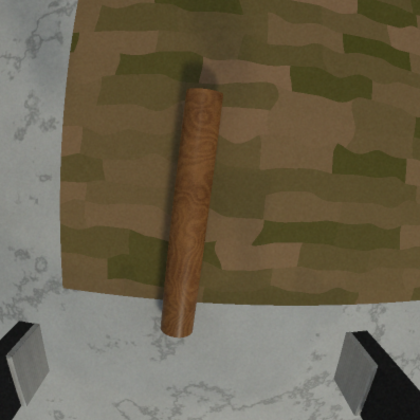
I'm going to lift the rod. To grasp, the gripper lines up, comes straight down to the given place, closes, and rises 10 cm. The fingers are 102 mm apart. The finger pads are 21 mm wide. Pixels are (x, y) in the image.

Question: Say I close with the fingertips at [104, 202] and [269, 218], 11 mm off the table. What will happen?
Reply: It's held firmly, and lifts cleanly.
